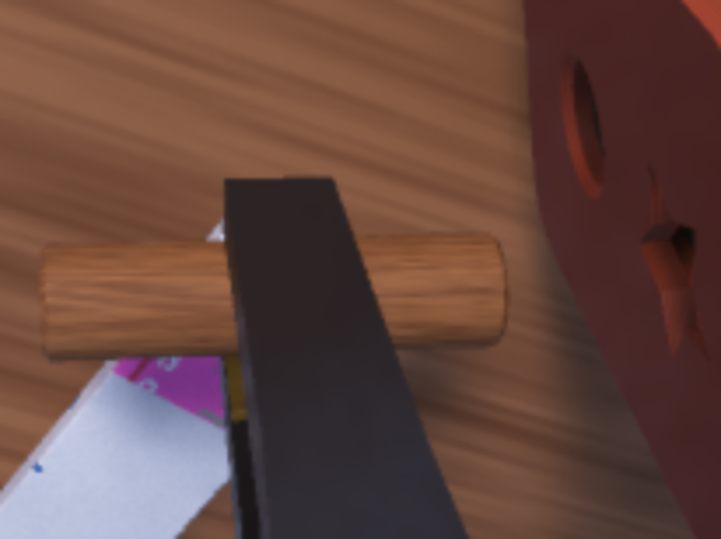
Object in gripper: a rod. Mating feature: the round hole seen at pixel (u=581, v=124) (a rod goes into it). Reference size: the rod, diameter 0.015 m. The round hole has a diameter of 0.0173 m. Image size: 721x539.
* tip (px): x=495, y=289
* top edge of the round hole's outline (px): x=569, y=60
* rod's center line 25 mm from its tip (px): x=304, y=295
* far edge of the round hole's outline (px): x=567, y=130
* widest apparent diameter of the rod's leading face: 102 px
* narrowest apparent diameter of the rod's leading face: 26 px
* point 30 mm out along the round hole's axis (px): x=356, y=165
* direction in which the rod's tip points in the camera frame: [1.00, -0.03, 0.07]
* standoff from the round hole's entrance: 15.3 mm
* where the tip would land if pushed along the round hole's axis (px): x=611, y=268
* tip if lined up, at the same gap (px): x=466, y=145
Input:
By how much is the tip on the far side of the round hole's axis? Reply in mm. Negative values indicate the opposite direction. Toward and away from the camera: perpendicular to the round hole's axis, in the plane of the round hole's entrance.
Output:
-1.7
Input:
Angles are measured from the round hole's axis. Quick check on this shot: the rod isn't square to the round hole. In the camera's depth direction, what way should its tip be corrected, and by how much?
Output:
Toward the camera, 5°
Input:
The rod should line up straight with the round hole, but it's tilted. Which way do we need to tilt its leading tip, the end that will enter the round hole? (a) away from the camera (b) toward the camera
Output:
b
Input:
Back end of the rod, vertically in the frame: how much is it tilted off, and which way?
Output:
8°, up
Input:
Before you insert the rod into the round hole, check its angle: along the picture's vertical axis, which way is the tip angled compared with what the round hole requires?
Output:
Down
